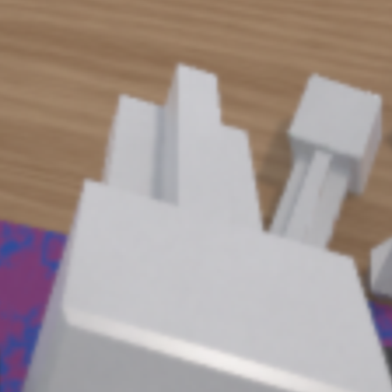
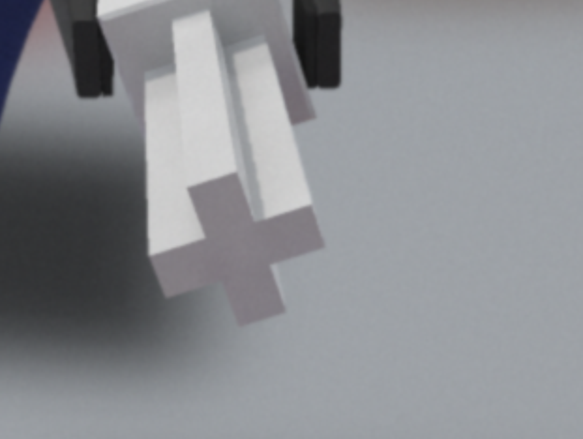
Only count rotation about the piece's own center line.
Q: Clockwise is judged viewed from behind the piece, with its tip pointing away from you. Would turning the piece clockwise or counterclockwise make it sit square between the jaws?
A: counterclockwise
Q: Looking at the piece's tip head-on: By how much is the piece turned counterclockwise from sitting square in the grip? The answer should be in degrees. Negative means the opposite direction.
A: +17
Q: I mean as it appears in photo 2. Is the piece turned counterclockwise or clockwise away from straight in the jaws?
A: counterclockwise
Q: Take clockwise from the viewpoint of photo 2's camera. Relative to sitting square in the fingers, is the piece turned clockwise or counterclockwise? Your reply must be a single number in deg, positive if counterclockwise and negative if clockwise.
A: +17
